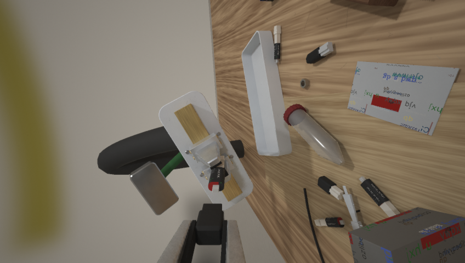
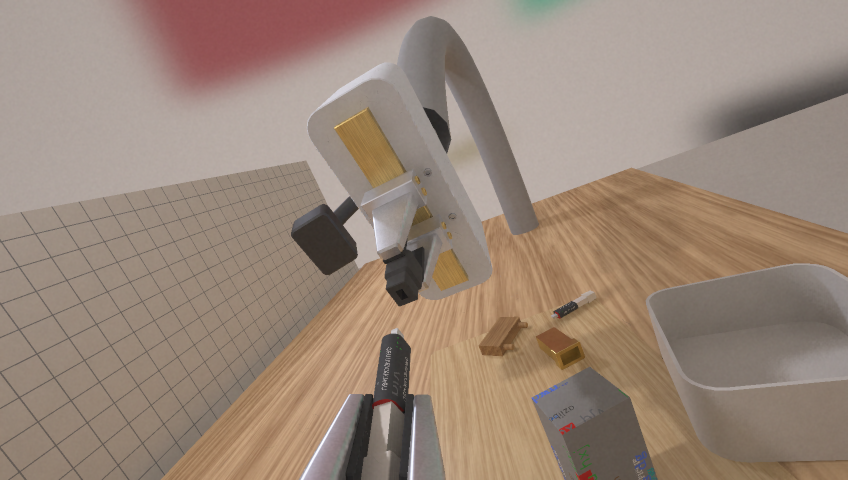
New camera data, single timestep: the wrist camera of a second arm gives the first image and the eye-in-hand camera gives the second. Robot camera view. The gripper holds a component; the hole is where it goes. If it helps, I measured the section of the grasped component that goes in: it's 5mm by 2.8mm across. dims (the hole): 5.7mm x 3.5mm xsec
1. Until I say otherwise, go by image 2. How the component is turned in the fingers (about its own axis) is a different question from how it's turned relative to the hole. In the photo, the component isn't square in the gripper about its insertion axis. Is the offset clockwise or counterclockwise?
Counterclockwise
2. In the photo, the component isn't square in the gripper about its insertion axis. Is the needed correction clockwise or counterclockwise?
Clockwise
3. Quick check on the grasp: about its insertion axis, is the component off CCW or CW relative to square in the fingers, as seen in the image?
CCW
